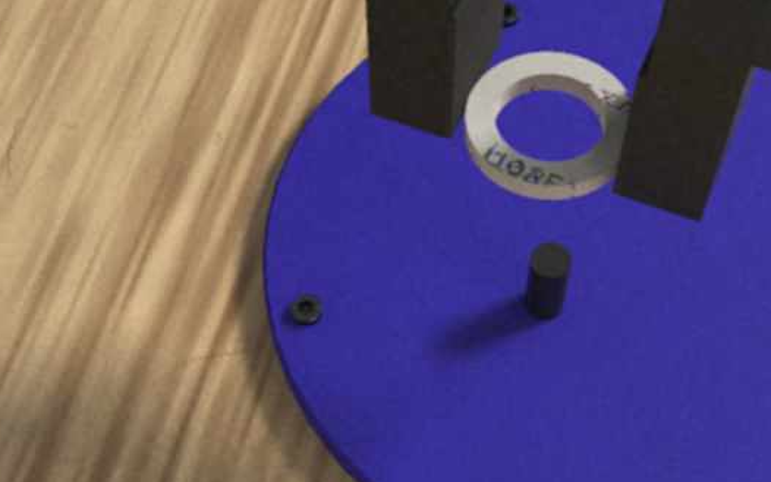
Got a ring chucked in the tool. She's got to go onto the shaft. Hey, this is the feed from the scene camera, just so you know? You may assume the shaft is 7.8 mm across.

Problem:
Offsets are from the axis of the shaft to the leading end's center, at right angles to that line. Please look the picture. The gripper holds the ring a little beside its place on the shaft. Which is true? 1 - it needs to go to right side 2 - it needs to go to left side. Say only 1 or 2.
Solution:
1
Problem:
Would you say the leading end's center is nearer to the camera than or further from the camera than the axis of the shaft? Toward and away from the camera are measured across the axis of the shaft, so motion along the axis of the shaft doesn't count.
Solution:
Further
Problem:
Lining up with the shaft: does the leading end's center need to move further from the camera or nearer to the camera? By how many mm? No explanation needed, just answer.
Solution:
Nearer, 0.8 mm
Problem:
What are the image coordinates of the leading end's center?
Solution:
(548, 132)
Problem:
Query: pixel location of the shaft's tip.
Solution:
(551, 259)
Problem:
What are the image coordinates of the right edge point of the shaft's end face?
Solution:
(572, 262)
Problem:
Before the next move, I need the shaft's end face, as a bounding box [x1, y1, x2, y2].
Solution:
[530, 241, 572, 277]
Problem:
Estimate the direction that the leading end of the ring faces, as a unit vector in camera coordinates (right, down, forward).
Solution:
[0.04, 0.50, 0.86]
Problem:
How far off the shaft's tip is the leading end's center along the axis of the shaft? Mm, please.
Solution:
36.2 mm
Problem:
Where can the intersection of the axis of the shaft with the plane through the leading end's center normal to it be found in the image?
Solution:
(570, 139)
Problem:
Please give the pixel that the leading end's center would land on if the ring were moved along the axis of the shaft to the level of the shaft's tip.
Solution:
(531, 253)
